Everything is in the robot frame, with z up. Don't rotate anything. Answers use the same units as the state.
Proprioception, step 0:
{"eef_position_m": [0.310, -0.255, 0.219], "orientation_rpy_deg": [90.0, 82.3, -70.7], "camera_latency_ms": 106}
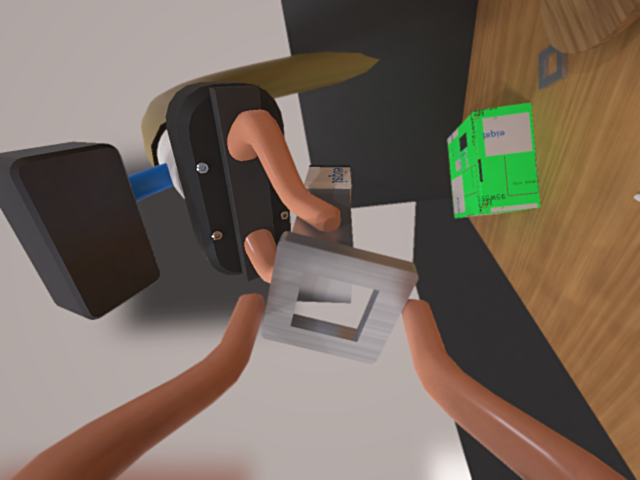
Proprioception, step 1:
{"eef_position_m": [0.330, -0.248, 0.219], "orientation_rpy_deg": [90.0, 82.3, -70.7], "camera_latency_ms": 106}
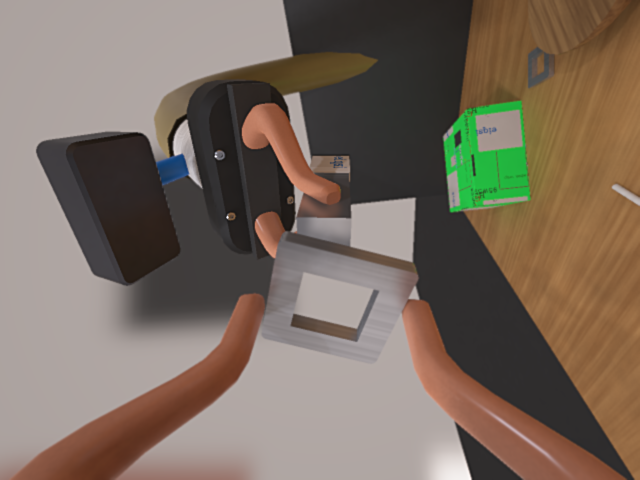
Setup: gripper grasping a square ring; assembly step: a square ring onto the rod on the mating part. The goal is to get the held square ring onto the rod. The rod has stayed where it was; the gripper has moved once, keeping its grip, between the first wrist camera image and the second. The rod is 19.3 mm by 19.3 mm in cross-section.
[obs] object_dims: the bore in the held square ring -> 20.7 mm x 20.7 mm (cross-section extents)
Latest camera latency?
106 ms
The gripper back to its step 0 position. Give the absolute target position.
[0.310, -0.255, 0.219]
